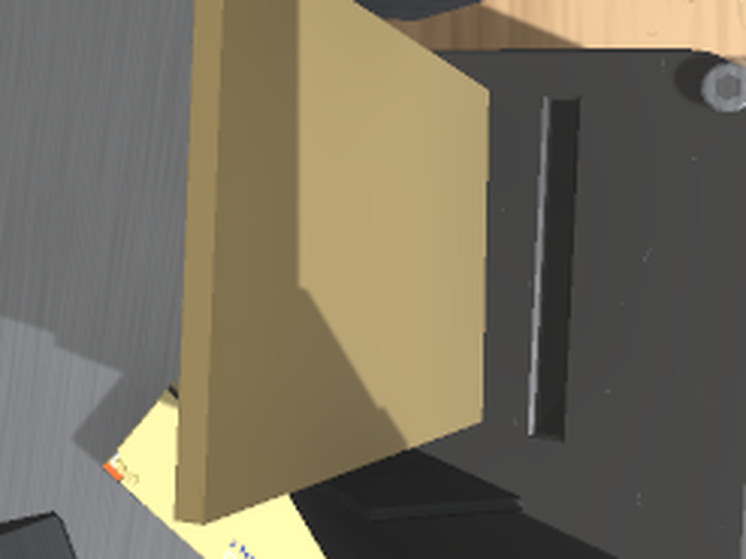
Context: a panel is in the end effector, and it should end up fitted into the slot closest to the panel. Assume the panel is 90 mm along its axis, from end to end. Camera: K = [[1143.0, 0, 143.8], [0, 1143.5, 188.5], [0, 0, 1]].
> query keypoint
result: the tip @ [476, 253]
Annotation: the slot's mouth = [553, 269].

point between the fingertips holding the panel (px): [352, 235]
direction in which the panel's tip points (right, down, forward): [0.50, 0.08, 0.86]
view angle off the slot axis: 12°
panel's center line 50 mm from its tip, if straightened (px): [373, 300]
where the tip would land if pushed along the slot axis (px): [484, 250]

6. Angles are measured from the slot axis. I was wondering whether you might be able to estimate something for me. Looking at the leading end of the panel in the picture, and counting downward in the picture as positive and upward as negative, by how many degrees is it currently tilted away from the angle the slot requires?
+8°

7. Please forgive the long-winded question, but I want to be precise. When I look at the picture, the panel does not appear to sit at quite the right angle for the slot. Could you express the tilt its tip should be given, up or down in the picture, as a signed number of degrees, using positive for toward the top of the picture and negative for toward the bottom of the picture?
+8°

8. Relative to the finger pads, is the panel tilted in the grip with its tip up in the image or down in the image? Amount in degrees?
down, 5°

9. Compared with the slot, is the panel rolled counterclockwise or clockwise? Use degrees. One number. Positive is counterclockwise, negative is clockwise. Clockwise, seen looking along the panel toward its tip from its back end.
3

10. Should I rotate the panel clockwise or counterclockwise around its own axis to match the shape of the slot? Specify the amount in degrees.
clockwise, 3°

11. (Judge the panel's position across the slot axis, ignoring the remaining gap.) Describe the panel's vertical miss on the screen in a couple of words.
Too far up

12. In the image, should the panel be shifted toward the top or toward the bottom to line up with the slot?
Toward the bottom

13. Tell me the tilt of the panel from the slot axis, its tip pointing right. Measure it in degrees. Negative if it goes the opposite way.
1
